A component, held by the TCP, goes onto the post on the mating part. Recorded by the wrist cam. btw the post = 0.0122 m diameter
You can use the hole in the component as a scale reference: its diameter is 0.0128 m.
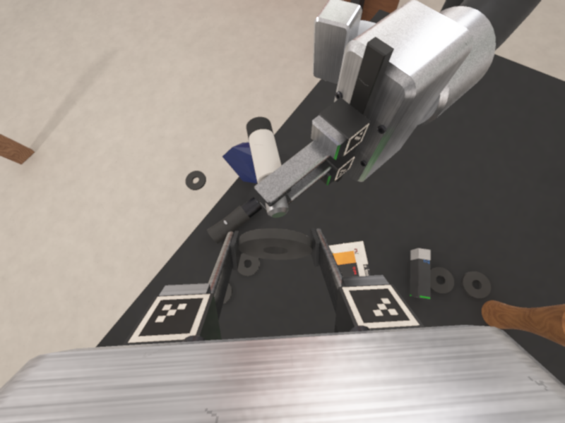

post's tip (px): (278, 214)
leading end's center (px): (275, 241)
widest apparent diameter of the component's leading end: 73 px
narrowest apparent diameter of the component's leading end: 23 px
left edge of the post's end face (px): (271, 216)
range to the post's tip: 12.8 cm
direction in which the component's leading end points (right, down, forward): [0.03, -0.91, 0.42]
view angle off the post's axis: 70°
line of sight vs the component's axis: 72°
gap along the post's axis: 16.1 mm
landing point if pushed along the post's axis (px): (269, 212)
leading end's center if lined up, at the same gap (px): (285, 242)

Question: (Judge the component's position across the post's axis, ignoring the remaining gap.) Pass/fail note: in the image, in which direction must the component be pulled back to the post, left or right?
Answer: Right

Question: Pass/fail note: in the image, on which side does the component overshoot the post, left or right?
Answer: Left

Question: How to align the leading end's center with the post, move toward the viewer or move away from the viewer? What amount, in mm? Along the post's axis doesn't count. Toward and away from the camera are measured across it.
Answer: 6.4 mm away

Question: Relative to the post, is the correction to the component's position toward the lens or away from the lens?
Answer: Away from the lens

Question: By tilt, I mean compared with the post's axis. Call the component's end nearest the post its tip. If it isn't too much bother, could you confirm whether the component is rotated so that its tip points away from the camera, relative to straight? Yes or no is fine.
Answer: Yes

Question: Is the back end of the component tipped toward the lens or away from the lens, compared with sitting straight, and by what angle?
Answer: Toward the lens, 6°
